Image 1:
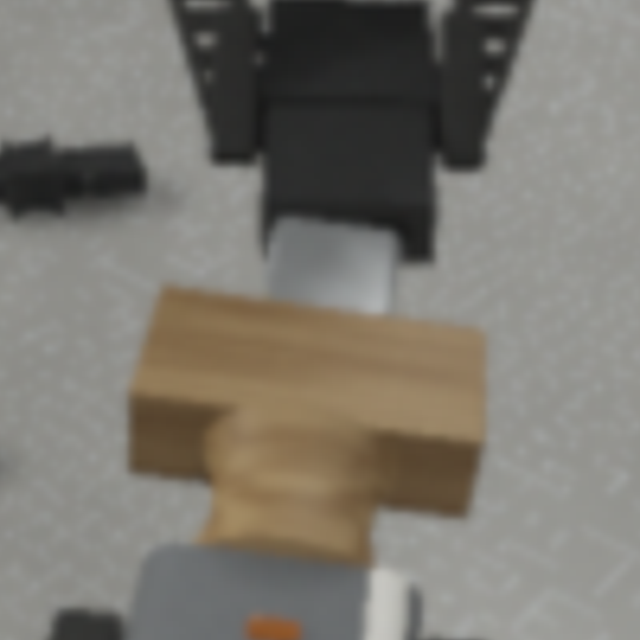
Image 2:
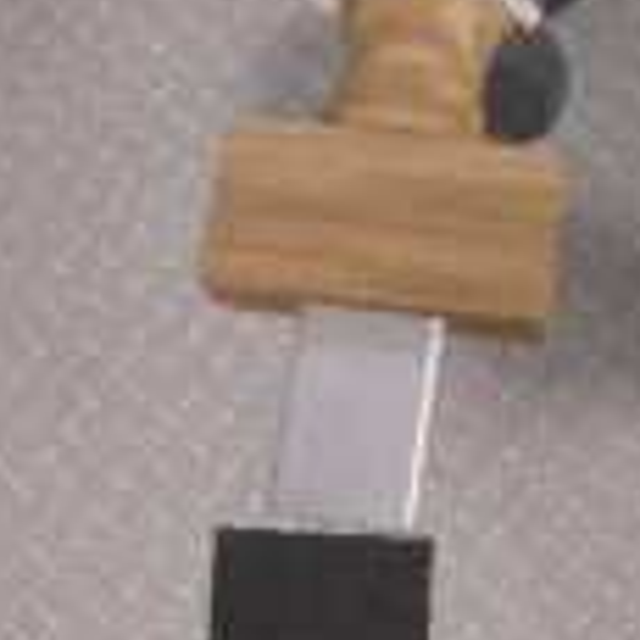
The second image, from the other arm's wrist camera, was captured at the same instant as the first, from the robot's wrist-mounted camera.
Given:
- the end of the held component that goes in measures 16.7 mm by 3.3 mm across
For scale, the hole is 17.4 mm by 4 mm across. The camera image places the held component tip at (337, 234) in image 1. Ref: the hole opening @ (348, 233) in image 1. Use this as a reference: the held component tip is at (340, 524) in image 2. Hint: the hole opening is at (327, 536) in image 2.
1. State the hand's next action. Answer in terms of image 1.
Tilt the held component's back end 5.1° right, pivoting on its leading end. Roll it 5.0° counterclockwise, as seen from its back end. Shift the held component 1.4 mm right and 0.8 mm away from the camera. Then slide it straight in.
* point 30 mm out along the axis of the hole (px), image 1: (349, 384)
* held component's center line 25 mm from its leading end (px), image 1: (318, 353)
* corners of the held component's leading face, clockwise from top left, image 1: (279, 216), (398, 232), (395, 252), (277, 235)
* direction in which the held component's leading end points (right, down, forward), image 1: [0.03, -0.61, 0.79]
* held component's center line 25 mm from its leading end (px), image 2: (374, 302)
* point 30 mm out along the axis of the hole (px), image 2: (344, 272)
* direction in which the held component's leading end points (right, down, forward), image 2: [-0.13, 0.98, -0.17]
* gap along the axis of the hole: 1.3 mm
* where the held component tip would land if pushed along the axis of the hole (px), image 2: (339, 536)
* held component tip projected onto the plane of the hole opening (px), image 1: (337, 228)
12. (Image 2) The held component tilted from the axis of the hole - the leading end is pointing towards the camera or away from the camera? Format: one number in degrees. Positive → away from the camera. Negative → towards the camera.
1.8
